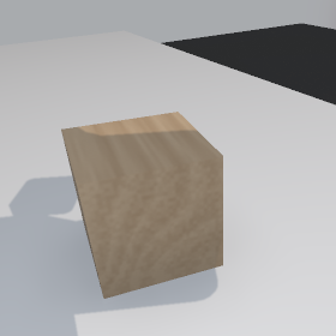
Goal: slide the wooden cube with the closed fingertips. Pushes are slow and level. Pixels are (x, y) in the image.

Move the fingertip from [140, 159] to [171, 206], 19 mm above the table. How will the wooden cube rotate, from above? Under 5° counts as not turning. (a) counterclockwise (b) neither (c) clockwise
c

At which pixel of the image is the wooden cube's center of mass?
[143, 198]
